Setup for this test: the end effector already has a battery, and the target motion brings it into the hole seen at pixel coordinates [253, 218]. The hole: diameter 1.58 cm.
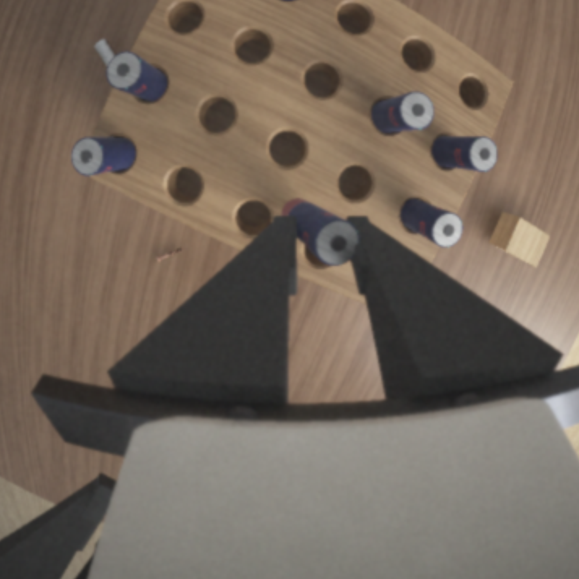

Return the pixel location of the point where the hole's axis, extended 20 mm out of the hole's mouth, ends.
(252, 229)
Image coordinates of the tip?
(297, 214)
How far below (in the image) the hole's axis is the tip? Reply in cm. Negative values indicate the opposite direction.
-0.24
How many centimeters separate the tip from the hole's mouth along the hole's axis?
Can't tell exactly from nearly end-on: roughly 0.00 to 1.40 cm. A look from the side would help.
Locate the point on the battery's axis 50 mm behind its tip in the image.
(337, 243)
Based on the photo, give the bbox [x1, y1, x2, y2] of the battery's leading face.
[280, 198, 313, 231]
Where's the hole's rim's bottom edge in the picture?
(253, 236)
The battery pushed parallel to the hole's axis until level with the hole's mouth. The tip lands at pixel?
(296, 212)
